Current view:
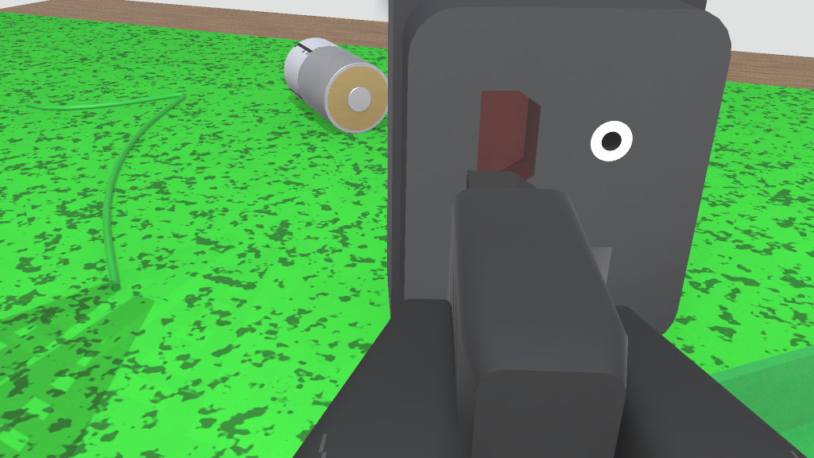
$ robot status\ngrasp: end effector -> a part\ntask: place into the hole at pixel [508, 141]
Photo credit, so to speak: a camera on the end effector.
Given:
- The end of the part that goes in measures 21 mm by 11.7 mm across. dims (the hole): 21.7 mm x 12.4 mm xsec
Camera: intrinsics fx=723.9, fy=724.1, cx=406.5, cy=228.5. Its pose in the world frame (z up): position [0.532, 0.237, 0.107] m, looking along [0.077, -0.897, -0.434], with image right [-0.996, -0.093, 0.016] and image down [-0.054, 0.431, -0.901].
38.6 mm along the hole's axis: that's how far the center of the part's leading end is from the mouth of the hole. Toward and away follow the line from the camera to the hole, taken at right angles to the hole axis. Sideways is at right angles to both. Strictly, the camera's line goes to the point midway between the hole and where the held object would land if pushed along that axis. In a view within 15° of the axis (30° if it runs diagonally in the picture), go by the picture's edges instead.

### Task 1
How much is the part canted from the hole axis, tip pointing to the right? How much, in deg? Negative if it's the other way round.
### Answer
+5
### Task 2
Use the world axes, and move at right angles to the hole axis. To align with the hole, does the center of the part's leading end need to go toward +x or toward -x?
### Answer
-x
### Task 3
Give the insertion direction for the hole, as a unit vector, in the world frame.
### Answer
[0.15, -0.99, 0.00]
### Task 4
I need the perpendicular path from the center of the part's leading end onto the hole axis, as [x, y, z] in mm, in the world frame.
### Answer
[-8.3, -1.3, 1.8]
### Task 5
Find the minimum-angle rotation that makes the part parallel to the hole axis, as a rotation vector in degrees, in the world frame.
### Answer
[1, 0, 5]
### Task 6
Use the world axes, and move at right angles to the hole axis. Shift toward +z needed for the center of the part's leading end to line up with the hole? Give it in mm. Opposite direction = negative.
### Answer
+2
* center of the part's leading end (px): (500, 231)
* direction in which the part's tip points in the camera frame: [0.03, -0.45, 0.89]
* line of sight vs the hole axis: 22°
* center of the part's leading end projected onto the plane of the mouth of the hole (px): (467, 150)
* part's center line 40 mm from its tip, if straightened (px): (563, 389)
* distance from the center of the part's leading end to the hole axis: 9 mm
